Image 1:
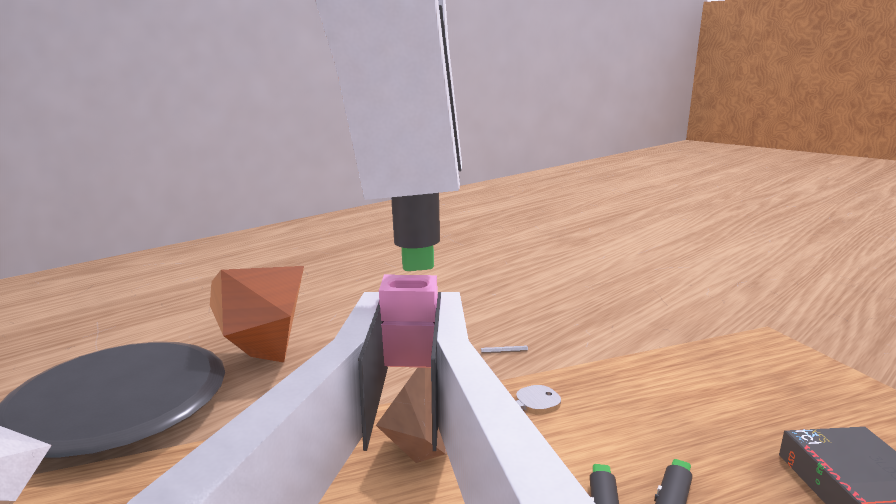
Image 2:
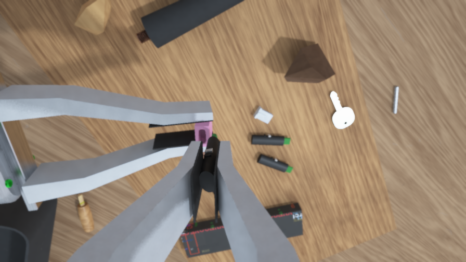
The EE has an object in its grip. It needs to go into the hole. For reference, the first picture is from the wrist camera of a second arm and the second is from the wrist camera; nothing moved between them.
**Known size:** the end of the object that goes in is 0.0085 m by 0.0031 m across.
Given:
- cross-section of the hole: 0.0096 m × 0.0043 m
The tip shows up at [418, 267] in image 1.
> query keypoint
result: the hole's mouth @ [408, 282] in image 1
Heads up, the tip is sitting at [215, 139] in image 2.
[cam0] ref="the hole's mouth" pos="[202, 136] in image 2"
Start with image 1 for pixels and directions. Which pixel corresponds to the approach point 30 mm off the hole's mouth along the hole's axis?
[402, 168]
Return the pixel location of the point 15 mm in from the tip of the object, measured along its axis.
[416, 215]
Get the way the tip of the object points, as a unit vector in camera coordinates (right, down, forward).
[0.02, 0.89, 0.45]
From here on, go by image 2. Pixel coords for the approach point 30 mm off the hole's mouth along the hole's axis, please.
[196, 162]
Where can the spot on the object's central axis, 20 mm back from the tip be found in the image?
[212, 155]
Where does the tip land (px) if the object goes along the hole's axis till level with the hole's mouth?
[215, 139]
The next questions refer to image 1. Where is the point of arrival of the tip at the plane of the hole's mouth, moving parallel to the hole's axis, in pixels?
[418, 268]
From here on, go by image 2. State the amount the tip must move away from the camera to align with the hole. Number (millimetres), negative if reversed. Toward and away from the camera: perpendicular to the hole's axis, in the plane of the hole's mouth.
0
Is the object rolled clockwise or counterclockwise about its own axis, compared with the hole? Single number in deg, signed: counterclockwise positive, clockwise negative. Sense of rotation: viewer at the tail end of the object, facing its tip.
12
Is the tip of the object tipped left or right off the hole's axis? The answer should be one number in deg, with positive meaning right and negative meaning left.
1
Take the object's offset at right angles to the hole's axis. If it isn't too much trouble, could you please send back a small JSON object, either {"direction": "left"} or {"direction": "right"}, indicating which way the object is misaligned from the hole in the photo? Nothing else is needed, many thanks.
{"direction": "right"}
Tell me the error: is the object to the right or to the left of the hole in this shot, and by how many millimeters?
To the right, 8 millimeters
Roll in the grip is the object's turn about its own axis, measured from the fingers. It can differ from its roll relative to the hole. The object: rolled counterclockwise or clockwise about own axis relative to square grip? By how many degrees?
counterclockwise, 12°
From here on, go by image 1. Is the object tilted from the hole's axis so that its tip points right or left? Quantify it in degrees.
0°
